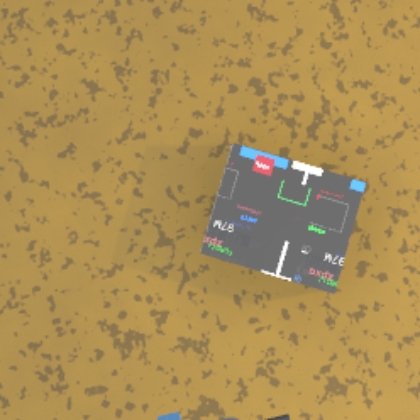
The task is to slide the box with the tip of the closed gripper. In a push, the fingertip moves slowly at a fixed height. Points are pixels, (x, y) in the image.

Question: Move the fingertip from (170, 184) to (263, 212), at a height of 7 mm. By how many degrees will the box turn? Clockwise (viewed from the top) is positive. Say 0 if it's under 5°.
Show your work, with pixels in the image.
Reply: In the image, it goes mostly right.
The center of mass is at (281, 217).
The push's line passes through the center of mass.
Pushing right, through the center of mass, slides it with almost no turn.
Answer: 0
